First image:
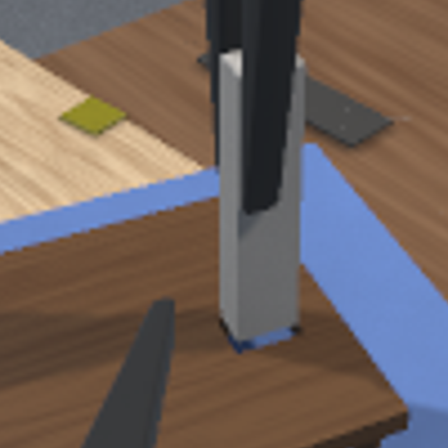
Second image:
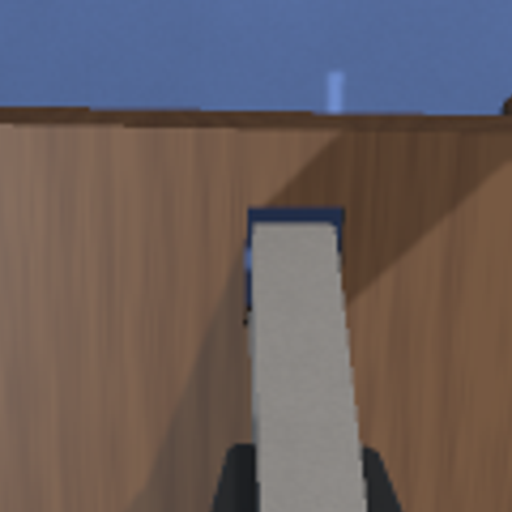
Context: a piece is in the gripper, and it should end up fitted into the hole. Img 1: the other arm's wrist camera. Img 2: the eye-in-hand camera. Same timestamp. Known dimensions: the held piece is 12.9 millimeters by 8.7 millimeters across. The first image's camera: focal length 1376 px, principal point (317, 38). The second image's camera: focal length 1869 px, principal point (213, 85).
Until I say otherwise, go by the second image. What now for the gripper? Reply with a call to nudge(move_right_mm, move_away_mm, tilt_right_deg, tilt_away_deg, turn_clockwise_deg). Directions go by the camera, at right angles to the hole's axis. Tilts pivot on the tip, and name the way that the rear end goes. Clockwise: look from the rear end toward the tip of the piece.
nudge(0.3, -0.2, 0, 0, 0)
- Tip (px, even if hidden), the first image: (258, 320)
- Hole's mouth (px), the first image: (260, 326)
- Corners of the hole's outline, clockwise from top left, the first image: (216, 320), (282, 300), (304, 332), (237, 354)
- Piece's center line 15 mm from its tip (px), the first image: (259, 263)
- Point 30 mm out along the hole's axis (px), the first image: (262, 208)
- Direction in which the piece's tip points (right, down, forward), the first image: [-0.03, 0.86, 0.51]
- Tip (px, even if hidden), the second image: (291, 276)
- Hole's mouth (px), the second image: (293, 267)
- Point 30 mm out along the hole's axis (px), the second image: (303, 417)
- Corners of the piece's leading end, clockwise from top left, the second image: (256, 225), (330, 226), (325, 325), (254, 324)
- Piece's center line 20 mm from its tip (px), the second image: (297, 372)
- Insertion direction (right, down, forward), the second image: [0.01, -0.38, 0.93]
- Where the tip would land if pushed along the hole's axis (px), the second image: (291, 269)
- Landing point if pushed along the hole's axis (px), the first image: (258, 326)
